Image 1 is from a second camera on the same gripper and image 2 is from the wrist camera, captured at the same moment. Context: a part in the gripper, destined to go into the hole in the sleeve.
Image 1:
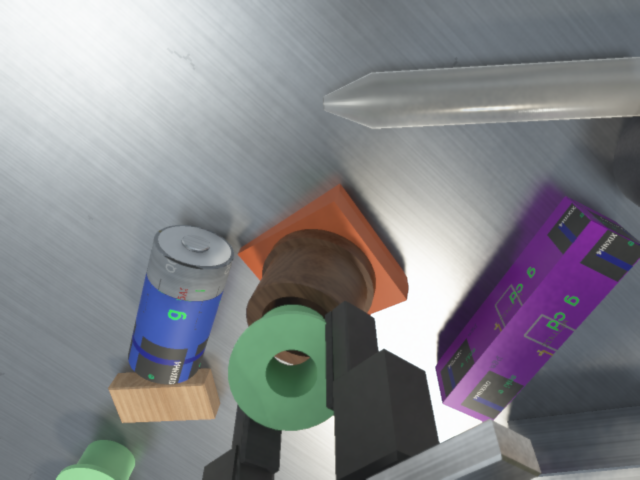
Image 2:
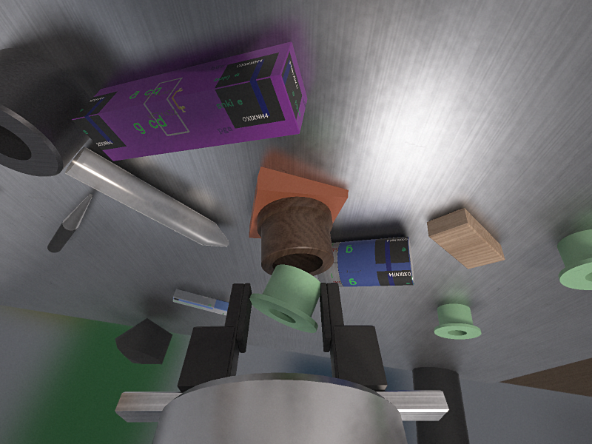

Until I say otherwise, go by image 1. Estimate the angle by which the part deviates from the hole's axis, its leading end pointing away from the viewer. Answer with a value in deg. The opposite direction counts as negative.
+26

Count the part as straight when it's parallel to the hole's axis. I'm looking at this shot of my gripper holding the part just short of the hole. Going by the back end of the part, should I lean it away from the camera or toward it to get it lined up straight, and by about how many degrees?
Away from the camera, 26°

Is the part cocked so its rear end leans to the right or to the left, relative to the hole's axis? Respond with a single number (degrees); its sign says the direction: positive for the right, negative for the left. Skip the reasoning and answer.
+8

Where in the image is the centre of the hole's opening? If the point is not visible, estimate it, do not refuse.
(299, 327)

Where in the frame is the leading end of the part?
(292, 343)

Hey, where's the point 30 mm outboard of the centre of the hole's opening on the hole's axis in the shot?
(264, 411)

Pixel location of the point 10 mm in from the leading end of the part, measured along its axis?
(292, 359)

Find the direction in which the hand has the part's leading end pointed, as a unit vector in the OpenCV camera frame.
[-0.04, -0.20, 0.98]

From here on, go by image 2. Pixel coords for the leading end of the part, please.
(298, 278)

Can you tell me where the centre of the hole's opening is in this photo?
(297, 264)

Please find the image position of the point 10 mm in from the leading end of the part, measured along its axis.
(289, 298)

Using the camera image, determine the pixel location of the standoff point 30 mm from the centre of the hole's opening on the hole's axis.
(302, 332)

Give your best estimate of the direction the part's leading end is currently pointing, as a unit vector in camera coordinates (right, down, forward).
[0.40, -0.79, 0.47]

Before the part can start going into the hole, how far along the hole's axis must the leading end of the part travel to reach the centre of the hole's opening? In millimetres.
6.6 mm

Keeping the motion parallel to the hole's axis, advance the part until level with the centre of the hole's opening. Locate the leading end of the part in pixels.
(297, 264)

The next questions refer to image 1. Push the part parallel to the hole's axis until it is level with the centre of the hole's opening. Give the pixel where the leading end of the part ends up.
(299, 327)

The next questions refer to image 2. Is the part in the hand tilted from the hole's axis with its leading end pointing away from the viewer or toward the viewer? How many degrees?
1° toward
